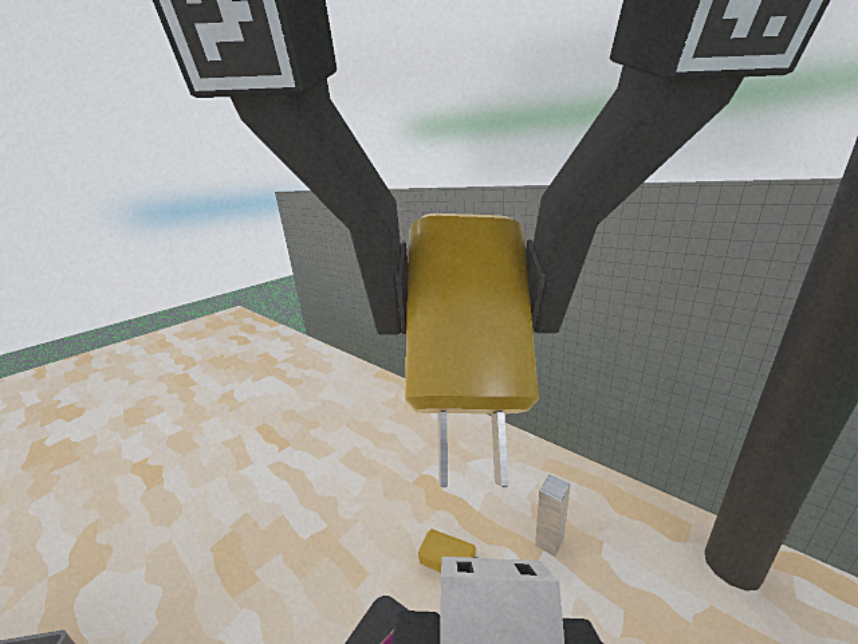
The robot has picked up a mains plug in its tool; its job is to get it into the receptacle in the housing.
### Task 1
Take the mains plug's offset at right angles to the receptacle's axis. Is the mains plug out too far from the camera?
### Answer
No
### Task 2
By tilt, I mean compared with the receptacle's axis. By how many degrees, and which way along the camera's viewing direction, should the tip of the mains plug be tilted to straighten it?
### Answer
2° toward the camera
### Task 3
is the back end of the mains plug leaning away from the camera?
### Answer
no
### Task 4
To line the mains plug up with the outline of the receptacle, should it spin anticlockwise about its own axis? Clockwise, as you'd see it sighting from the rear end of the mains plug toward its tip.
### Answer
no
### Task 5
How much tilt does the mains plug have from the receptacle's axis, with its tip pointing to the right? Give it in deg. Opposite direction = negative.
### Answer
1
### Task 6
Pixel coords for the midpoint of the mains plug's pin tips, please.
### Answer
(472, 485)
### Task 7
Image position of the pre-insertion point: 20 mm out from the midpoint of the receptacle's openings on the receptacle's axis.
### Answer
(491, 466)
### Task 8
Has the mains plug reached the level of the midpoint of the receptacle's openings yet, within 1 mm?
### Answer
no
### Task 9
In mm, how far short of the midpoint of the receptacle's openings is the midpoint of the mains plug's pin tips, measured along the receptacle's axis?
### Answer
16 mm
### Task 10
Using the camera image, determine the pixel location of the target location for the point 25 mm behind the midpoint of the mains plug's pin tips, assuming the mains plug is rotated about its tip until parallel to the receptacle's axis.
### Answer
(470, 371)
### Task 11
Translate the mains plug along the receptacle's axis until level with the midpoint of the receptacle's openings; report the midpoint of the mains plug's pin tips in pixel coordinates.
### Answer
(473, 574)
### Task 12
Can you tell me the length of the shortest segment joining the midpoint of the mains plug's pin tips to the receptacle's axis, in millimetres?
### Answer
7 mm
